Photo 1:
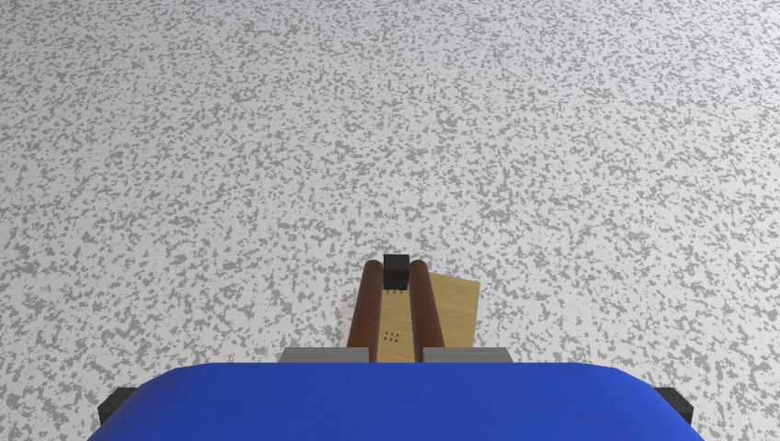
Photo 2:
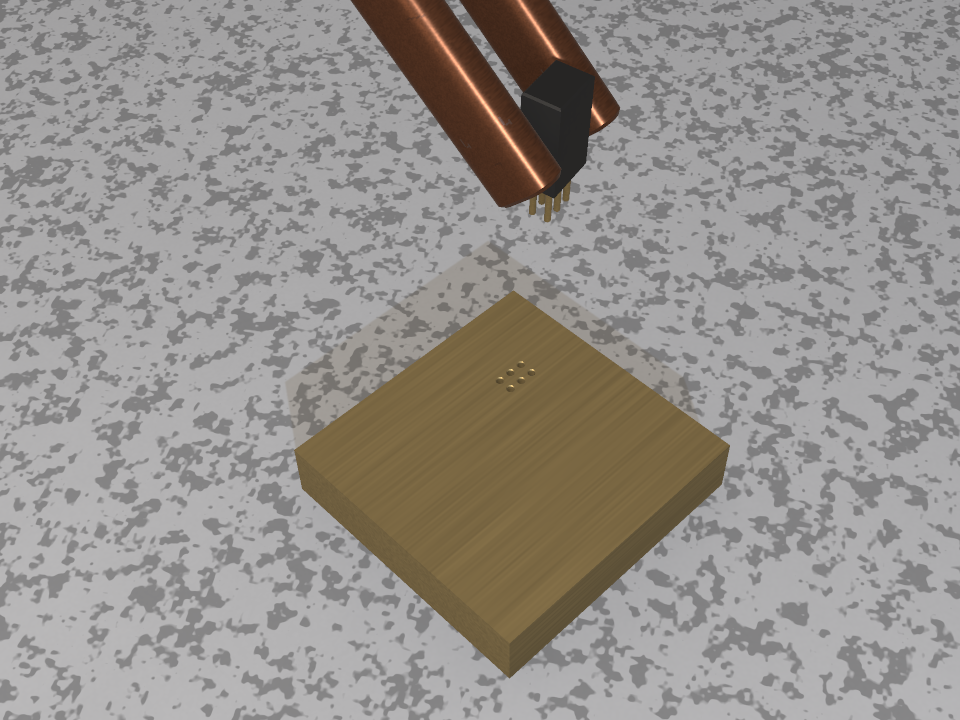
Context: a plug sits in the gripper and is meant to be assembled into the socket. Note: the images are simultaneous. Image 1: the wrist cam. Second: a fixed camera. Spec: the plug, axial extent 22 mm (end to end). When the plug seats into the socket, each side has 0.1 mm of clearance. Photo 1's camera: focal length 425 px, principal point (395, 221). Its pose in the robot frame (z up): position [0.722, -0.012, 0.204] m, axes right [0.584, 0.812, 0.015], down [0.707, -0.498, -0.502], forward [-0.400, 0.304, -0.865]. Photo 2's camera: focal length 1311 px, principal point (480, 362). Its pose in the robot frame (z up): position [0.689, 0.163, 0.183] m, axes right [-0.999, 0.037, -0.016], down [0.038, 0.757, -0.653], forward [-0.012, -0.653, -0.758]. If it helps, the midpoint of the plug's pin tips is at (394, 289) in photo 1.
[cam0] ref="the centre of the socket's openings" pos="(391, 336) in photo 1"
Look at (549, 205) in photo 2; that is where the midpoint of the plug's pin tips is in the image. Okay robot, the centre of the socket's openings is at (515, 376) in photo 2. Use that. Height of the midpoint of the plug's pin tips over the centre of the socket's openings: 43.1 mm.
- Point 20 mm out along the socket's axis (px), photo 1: (391, 323)
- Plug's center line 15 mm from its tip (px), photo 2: (555, 126)
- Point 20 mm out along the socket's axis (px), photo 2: (516, 295)
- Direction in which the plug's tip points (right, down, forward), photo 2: [-0.01, 0.62, 0.78]
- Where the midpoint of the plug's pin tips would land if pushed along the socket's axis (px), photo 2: (543, 395)
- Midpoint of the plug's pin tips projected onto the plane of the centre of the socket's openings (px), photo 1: (393, 323)

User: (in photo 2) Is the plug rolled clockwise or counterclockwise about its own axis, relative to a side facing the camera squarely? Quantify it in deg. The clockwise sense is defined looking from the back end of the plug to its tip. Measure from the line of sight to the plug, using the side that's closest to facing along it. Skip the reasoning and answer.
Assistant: 28.6° clockwise

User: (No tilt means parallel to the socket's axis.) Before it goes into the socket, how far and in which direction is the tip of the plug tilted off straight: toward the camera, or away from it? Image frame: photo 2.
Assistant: 2.2° away from the camera

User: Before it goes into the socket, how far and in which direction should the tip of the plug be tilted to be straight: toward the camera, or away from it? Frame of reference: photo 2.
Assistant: 2.2° toward the camera

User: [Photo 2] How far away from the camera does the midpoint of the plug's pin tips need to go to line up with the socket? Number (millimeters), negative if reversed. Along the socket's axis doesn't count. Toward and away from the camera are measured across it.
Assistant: +4

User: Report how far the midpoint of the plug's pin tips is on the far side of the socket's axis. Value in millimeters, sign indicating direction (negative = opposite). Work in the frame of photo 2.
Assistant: -4

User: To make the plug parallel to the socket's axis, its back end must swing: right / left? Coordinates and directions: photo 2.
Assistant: Left

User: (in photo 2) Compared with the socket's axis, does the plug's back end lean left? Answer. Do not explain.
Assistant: No

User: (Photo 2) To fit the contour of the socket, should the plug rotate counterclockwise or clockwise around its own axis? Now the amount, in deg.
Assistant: 12.1° clockwise

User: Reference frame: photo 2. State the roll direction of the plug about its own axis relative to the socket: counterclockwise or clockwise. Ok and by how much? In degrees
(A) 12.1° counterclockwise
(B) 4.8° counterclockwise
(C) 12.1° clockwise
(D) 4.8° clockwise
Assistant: A

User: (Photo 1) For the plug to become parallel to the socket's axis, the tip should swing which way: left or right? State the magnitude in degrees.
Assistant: 0.9° right
